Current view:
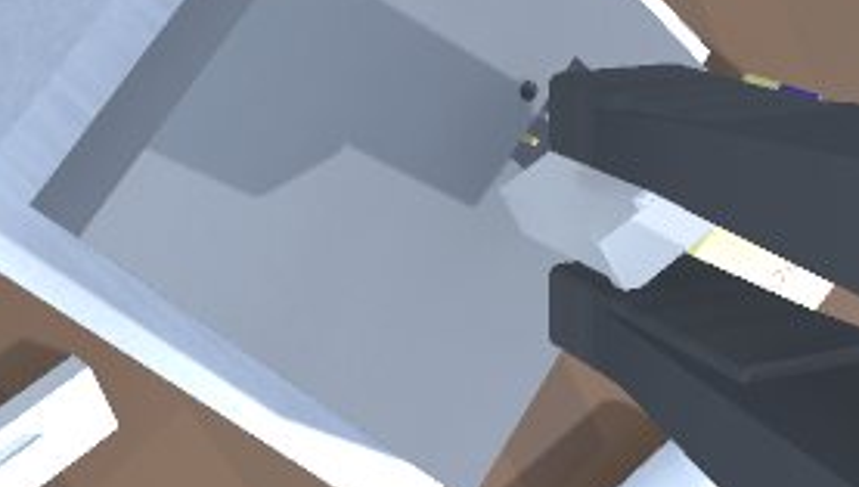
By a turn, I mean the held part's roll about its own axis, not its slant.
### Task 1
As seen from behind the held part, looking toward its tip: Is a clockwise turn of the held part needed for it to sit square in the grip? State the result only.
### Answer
Yes
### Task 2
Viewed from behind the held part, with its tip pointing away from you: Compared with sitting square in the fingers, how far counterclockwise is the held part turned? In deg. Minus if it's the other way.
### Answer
30
